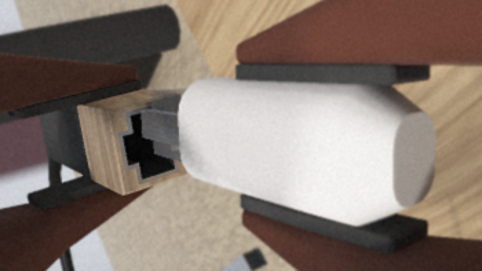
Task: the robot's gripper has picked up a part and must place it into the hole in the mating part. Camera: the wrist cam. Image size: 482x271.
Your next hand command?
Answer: Twist the part 8° counterclockwise, as seen from its rear end. Move the part 4.7 mm down in the image and 1.4 mm toward the camera. Then guide it straight in.
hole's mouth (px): (153, 143)
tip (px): (167, 120)
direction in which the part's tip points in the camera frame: [-0.56, 0.00, 0.83]
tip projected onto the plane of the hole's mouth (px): (164, 120)
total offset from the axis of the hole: 4.9 mm
